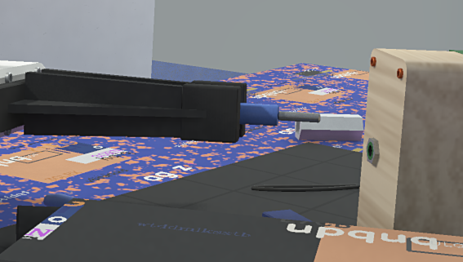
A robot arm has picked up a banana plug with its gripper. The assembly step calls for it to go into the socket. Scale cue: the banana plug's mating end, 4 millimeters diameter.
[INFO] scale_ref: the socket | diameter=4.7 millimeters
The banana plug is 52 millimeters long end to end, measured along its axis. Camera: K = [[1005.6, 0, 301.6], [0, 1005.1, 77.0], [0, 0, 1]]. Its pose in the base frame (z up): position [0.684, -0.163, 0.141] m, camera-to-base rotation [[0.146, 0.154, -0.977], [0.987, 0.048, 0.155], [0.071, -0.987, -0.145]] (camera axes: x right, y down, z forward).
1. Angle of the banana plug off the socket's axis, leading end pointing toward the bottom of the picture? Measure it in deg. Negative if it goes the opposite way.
+2
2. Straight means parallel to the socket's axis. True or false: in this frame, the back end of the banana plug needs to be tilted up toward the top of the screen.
False
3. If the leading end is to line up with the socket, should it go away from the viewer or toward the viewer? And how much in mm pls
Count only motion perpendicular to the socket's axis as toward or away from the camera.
toward, 23.2 mm
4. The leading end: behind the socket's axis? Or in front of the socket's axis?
behind
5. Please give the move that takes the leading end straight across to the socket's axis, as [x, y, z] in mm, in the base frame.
[25.3, 2.9, -8.1]
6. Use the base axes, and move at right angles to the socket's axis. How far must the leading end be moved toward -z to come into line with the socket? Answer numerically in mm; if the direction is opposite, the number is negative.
+8.1
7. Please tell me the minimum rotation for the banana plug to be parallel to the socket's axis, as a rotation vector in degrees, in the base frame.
[-2, 0, 20]
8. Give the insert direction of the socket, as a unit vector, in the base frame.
[-0.11, 0.99, 0.00]
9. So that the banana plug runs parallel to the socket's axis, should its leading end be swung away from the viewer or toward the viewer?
away
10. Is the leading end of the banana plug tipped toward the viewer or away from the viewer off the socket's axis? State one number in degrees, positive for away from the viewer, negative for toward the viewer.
-20
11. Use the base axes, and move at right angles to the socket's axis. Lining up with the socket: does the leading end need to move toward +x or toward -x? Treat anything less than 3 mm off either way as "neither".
+x
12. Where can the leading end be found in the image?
(320,118)
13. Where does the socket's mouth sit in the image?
(370,150)
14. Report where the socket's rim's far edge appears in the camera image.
(368,150)
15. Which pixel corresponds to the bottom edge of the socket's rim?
(370,156)
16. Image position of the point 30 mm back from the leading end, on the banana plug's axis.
(250,114)
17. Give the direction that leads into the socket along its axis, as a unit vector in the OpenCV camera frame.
[0.96, 0.03, 0.27]
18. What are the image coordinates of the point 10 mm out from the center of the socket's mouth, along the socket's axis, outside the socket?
(346,150)
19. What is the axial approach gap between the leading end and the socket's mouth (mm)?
14.4 mm
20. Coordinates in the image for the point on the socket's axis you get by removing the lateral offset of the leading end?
(336,150)
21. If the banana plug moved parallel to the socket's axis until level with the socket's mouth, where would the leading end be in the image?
(352,118)
